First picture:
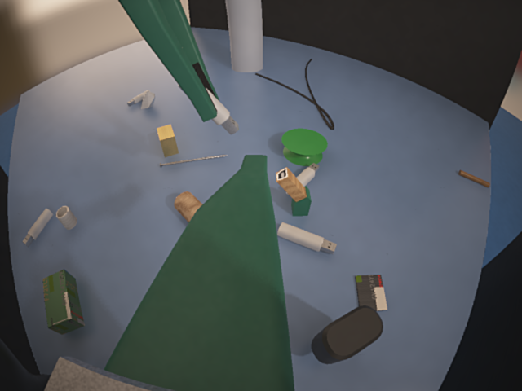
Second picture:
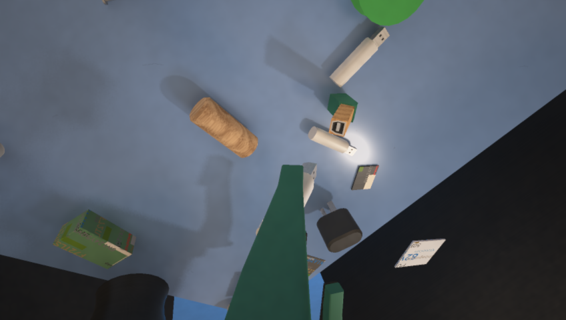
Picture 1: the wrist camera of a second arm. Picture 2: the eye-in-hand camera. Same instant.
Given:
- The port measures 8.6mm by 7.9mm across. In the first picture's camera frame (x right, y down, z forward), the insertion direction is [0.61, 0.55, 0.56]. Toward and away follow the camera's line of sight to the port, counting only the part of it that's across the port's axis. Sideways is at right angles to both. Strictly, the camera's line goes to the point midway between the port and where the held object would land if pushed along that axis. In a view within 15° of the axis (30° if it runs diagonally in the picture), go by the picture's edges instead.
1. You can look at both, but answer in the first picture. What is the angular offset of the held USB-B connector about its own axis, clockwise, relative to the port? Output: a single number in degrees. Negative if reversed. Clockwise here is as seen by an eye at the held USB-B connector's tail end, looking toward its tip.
-6
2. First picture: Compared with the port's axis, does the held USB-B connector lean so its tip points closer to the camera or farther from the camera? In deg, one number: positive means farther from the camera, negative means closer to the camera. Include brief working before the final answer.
If it were straight, the held USB-B connector would be seen about 68° from end-on
It's seen about 68° from end-on
Its tail end leans 68 - 68 = 0°
Answer: 0
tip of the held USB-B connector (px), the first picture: [235, 130]
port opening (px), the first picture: [282, 174]
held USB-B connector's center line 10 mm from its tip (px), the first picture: [225, 120]
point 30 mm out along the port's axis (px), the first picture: [260, 151]
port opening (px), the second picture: [337, 127]
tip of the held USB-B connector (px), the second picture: [309, 168]
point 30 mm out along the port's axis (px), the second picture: [327, 147]
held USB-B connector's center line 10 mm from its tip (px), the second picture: [304, 178]
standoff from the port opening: 56.0 mm
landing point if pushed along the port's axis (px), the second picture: [333, 126]
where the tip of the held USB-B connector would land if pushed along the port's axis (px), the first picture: [279, 176]
